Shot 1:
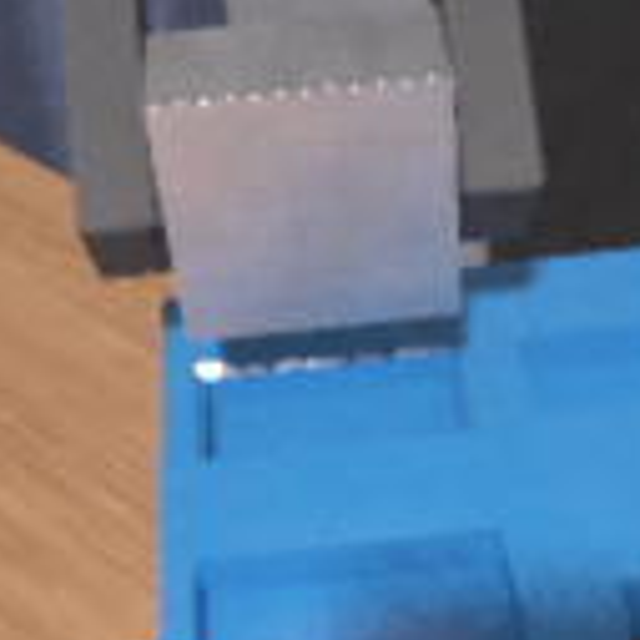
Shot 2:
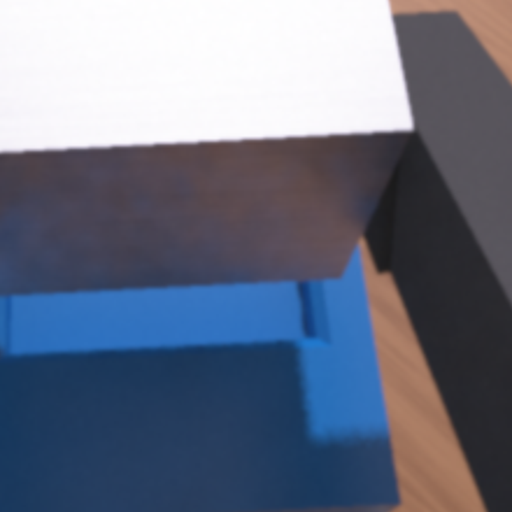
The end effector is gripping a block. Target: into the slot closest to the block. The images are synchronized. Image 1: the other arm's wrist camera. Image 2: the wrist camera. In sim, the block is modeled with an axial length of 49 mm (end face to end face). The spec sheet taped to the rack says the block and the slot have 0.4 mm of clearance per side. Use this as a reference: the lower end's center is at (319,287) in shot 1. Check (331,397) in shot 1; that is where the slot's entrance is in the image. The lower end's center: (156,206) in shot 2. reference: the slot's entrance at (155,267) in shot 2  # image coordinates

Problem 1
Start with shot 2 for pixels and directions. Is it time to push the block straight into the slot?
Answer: Yes. It's lined up and straight, so slide it straight in.
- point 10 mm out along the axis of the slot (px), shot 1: (327,359)
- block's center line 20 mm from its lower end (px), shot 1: (310,198)
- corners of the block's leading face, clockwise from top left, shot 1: (186,262), (444,236), (460,313), (187,341)
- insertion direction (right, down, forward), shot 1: [0.06, 0.71, 0.70]
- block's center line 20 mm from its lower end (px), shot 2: (157,149)
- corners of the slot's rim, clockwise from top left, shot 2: (4,204), (297,189), (318,335), (4,350)
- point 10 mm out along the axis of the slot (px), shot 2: (156,247)
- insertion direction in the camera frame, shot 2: [0.04, 0.49, 0.87]
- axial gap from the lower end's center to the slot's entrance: 27.8 mm
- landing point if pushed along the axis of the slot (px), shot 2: (155,267)
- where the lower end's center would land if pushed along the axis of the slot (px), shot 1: (331,397)
